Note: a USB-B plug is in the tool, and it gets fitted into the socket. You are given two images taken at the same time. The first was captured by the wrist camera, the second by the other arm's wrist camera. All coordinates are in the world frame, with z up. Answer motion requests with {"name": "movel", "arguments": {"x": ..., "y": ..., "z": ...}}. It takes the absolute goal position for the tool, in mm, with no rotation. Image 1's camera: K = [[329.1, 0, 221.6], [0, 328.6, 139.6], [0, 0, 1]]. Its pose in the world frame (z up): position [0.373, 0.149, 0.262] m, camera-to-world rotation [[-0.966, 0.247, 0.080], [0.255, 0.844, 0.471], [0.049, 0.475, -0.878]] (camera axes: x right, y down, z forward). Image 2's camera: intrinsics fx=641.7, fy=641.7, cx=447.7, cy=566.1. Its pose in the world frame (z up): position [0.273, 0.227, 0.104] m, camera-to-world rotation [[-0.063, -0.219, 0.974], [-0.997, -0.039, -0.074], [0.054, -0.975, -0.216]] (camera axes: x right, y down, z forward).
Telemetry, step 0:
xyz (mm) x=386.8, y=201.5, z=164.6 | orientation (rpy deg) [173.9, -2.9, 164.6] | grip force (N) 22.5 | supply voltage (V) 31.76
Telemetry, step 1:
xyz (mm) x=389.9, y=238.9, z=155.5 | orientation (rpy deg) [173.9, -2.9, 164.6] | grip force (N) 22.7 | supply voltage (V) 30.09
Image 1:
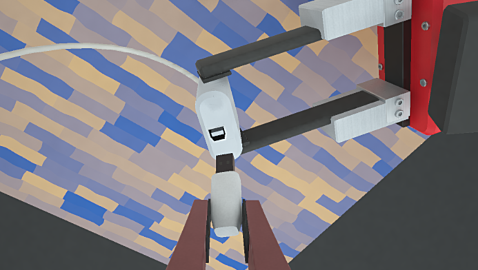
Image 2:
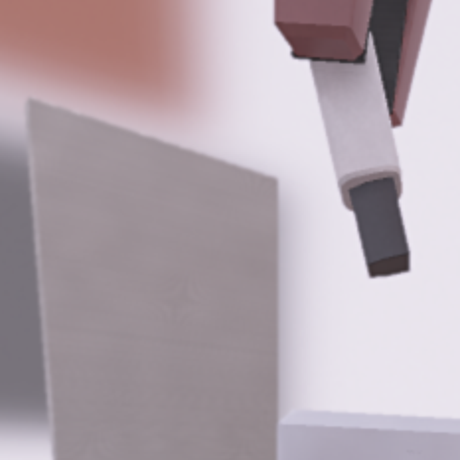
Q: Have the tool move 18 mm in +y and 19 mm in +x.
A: {"name": "movel", "arguments": {"x": 408.9, "y": 256.9, "z": 155.5}}

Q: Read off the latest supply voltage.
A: 30.09 V

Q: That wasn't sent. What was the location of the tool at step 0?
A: x=386.8, y=201.5, z=164.6
